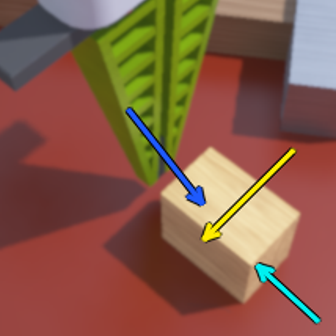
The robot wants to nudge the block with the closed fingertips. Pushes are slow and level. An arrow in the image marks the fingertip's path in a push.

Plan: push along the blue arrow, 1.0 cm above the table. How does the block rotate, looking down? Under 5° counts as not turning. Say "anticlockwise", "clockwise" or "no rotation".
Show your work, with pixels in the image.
The push goes from (129, 110) to (201, 202).
In the image, it goes mostly down.
The center of mass is at (227, 226). Projected to the push's height, it's at (226, 234).
The push's line passes through the center of mass.
Pushing down, through the center of mass, slides it with almost no turn.
Answer: no rotation
